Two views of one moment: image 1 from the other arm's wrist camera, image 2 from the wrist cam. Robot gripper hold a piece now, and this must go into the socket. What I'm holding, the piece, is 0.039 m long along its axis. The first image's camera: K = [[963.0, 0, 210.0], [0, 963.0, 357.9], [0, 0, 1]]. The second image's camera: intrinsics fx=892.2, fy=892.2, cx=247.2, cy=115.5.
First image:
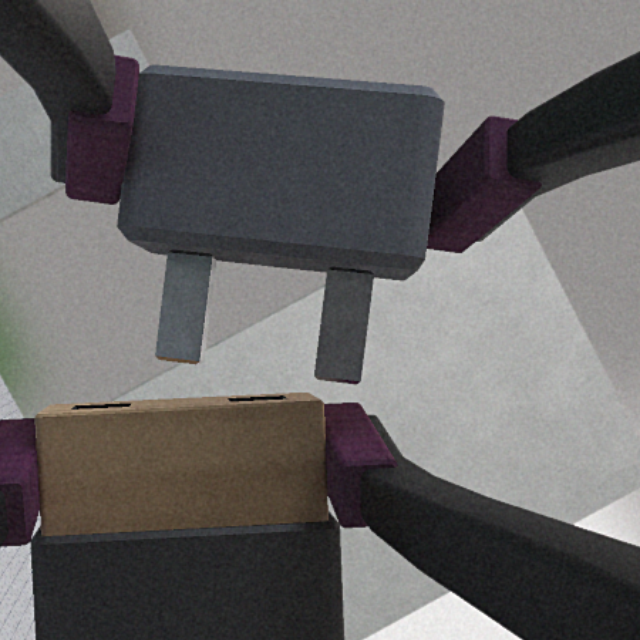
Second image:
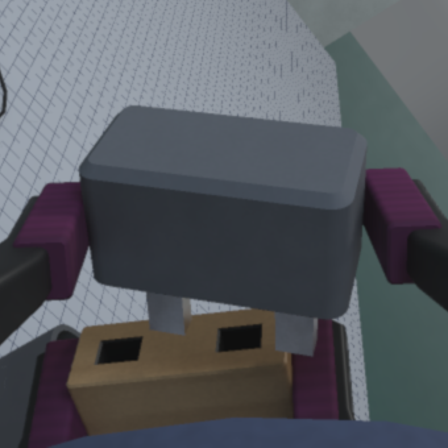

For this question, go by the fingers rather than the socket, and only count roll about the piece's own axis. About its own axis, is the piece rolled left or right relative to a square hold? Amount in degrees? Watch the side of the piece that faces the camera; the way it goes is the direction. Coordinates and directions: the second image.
left, 16°
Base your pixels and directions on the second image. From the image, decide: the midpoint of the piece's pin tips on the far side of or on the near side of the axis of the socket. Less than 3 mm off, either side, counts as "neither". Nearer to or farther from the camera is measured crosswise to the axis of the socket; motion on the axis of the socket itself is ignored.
near side
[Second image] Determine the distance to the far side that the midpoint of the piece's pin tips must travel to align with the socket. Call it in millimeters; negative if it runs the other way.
6.6
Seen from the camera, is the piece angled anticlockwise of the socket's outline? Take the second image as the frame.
No
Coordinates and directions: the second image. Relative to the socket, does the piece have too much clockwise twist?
Yes.
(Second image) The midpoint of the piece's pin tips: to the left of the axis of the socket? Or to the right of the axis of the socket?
right
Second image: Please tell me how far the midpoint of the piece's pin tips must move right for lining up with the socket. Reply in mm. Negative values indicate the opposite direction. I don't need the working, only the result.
-9.3
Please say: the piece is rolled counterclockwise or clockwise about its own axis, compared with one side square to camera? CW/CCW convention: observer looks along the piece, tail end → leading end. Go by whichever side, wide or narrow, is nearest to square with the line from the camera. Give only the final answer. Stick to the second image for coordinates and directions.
clockwise
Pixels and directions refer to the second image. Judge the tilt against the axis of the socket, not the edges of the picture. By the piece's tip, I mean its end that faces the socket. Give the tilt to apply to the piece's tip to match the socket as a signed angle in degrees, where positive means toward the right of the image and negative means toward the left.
+10°
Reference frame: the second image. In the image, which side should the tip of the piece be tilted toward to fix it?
Right
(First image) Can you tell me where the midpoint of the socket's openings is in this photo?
(179, 402)
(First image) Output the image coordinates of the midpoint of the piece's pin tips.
(257, 372)
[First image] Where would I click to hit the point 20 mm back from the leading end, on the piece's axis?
(275, 227)
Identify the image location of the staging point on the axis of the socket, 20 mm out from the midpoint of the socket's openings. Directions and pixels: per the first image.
(173, 260)
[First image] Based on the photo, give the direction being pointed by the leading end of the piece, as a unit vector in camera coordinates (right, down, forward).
[-0.12, 0.99, 0.01]
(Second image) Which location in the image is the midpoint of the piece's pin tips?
(232, 336)
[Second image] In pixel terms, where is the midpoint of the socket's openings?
(178, 344)
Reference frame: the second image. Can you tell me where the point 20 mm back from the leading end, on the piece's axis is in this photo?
(228, 243)
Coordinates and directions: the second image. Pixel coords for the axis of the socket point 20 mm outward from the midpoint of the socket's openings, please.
(150, 259)
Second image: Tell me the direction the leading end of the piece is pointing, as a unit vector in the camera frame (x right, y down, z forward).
[0.02, 0.86, 0.51]
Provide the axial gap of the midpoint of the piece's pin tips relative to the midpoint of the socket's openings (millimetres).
4.0 mm
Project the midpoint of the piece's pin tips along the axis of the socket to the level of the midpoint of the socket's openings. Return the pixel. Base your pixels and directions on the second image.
(237, 353)
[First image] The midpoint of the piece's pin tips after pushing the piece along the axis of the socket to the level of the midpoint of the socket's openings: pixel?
(258, 400)
